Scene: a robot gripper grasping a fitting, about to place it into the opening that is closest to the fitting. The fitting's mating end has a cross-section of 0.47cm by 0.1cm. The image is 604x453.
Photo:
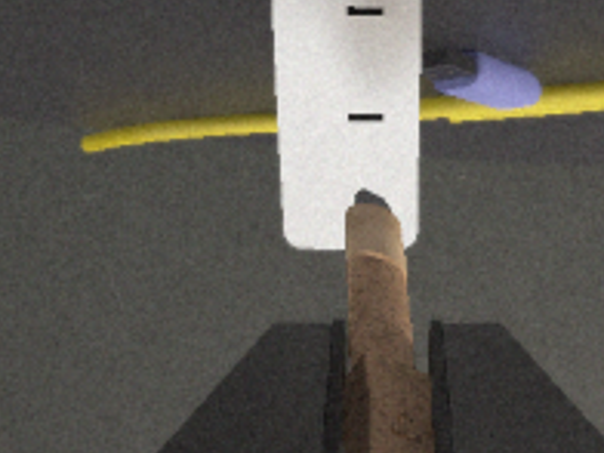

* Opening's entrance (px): (365,117)
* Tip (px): (371,194)
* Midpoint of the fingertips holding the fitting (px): (387,355)
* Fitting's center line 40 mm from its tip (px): (384,396)
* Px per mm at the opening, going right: 7.2
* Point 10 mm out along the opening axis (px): (363,155)
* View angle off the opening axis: 30 degrees
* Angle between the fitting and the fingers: 4 degrees
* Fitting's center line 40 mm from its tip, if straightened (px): (367,423)

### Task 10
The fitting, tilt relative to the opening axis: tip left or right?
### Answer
Left

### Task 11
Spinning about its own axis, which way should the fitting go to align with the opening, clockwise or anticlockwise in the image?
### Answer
It should go anticlockwise.

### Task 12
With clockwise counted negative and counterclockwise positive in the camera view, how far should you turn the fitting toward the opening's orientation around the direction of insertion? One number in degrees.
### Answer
+30°

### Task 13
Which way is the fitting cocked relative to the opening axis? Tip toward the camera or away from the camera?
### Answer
Away

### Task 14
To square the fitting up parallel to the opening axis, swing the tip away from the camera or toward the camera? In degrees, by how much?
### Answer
Toward, 5 degrees

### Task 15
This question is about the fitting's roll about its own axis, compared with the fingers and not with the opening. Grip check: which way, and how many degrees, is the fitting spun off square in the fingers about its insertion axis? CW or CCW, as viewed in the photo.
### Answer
CW 29°

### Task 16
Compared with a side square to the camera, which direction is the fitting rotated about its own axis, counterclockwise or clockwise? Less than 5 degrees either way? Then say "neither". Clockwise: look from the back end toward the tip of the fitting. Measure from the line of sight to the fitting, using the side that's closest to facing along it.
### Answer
Clockwise

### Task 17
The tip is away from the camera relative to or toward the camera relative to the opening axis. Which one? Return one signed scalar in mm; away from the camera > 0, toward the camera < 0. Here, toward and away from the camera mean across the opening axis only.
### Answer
+2

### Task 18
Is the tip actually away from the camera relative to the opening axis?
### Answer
Yes
